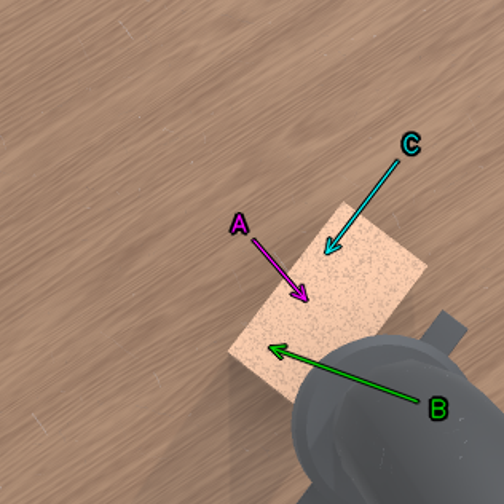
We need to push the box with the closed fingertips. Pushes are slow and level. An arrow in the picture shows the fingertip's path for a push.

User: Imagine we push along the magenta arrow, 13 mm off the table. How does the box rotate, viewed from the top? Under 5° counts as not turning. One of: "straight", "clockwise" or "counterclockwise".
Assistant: straight
